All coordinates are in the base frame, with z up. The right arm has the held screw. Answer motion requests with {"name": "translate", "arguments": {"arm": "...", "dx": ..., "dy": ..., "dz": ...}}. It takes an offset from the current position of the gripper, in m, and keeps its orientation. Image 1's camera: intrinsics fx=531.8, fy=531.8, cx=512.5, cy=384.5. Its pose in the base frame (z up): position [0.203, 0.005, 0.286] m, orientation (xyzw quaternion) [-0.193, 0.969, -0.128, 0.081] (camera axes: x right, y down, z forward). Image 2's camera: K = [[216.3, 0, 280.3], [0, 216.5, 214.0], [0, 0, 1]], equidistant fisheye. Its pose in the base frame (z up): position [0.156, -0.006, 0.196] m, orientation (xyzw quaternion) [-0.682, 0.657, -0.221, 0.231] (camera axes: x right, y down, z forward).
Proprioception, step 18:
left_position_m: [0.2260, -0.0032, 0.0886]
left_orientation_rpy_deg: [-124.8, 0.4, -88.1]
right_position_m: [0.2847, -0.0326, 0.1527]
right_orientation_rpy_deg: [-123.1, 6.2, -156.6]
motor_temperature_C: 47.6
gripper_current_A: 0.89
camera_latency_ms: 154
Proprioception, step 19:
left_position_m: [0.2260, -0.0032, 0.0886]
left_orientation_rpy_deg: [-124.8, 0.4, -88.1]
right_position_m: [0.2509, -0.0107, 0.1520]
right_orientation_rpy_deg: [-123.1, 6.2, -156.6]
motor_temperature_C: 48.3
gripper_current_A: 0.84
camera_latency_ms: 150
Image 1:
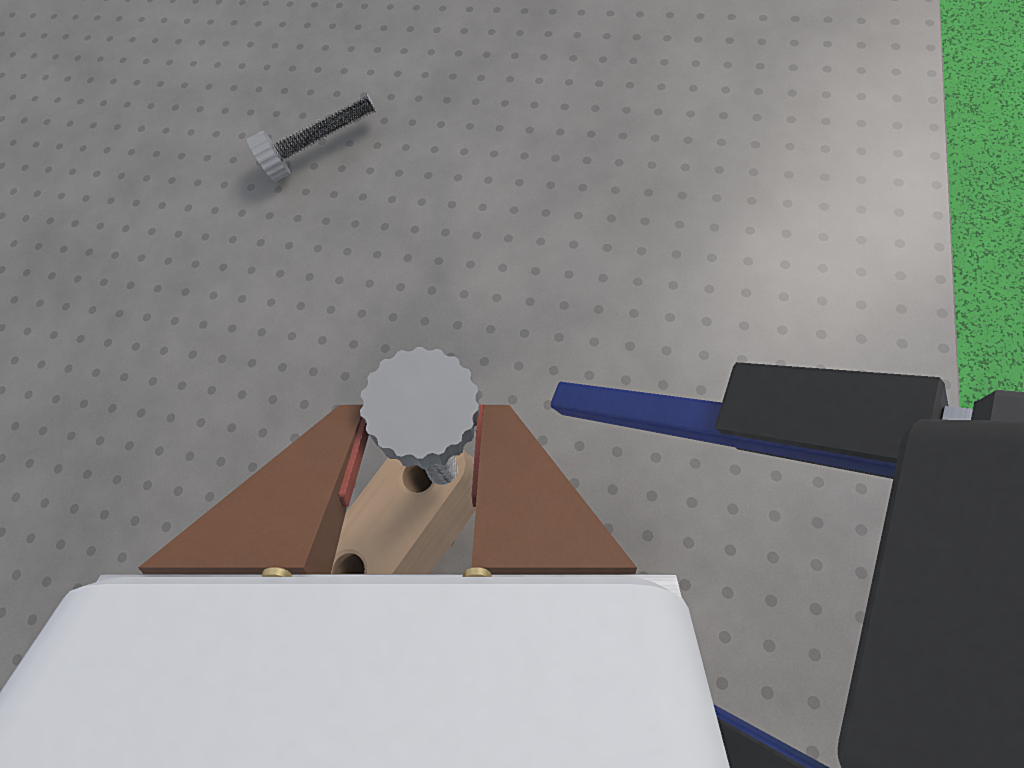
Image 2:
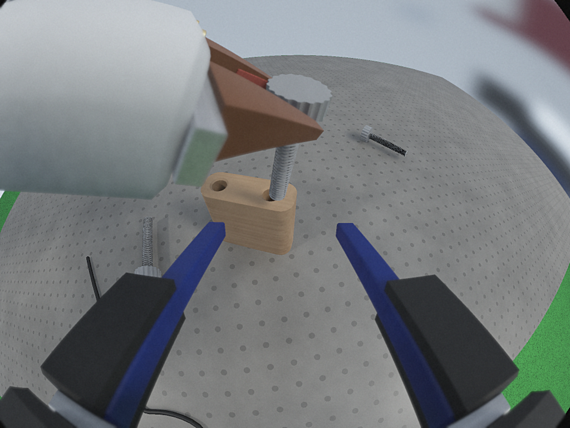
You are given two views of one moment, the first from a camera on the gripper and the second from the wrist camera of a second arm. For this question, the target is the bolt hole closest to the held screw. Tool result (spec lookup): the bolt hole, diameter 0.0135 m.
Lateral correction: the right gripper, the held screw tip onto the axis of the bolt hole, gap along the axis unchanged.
{"name": "translate", "arguments": {"arm": "right", "dx": 0.0125, "dy": 0.0059, "dz": 0.0000}}
